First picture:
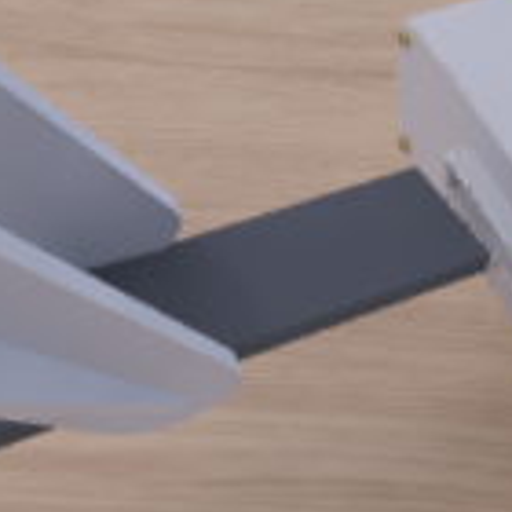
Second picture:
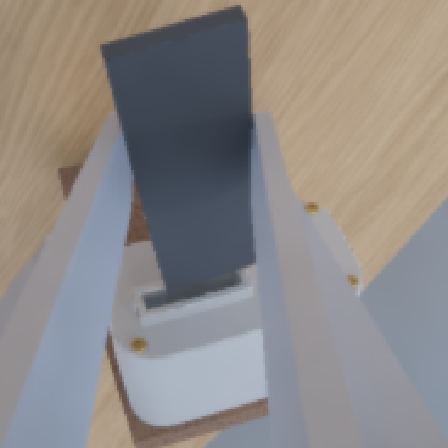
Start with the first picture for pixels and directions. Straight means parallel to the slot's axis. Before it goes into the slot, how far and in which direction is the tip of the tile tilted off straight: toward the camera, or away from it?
8° away from the camera
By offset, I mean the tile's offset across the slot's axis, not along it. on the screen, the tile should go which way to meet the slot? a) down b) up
a
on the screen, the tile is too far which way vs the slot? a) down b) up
b
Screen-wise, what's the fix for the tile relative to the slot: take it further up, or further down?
Take it further down on the screen.
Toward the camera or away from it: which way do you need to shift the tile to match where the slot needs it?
Toward
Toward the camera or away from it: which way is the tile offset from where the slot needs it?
Away
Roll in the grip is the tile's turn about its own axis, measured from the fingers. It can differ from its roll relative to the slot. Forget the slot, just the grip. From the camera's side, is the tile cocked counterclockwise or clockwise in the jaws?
counterclockwise
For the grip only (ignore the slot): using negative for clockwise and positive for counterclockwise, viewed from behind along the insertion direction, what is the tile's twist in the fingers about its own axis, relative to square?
19°
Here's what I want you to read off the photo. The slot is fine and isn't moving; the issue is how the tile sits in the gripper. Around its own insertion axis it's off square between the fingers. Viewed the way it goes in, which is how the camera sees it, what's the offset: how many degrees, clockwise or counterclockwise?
19 degrees counterclockwise
